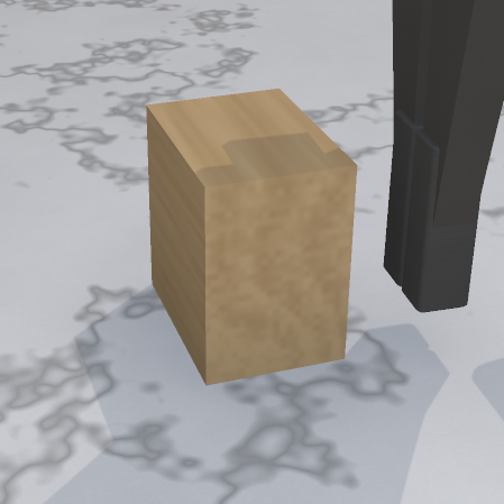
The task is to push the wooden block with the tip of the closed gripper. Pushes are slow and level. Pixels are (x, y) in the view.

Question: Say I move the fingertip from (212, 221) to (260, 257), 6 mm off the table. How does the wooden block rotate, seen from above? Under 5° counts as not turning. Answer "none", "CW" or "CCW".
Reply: CW
